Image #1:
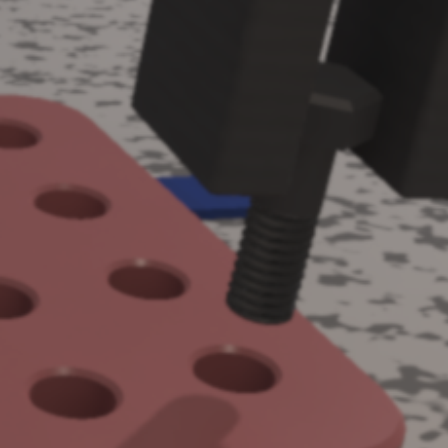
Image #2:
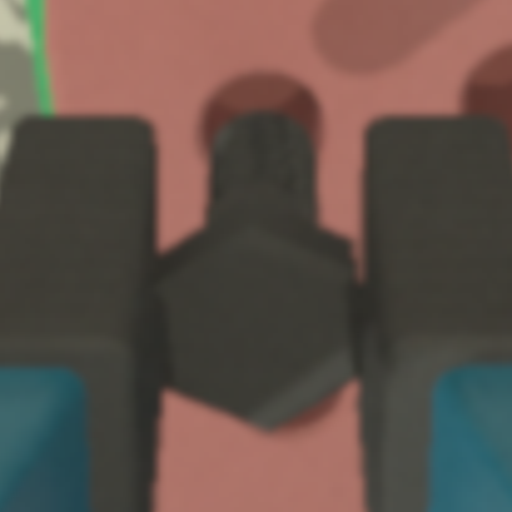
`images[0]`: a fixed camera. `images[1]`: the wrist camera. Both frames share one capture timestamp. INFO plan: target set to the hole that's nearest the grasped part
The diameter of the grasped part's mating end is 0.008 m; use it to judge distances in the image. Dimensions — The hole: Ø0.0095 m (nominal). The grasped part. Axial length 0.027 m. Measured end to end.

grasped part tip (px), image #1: (258, 309)
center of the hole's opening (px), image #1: (235, 368)
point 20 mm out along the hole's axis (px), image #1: (263, 208)
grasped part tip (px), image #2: (262, 157)
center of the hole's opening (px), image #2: (265, 132)
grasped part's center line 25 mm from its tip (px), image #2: (259, 319)
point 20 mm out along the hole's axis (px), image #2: (284, 248)
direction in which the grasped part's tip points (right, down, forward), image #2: [-0.01, -0.43, 0.90]
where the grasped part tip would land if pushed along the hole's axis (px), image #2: (255, 112)
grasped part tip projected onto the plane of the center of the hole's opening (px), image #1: (247, 375)

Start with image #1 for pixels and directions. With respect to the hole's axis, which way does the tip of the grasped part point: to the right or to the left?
left

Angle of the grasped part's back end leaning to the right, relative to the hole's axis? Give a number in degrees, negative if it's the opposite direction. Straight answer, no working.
4

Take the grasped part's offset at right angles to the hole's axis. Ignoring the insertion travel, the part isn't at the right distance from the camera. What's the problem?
It's too close to the camera.

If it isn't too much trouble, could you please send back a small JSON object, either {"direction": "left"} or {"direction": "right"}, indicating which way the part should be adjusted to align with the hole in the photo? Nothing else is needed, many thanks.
{"direction": "left"}

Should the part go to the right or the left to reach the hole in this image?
The left

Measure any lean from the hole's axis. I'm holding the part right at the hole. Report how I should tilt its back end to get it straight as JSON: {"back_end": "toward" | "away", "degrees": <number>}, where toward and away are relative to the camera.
{"back_end": "toward", "degrees": 2}
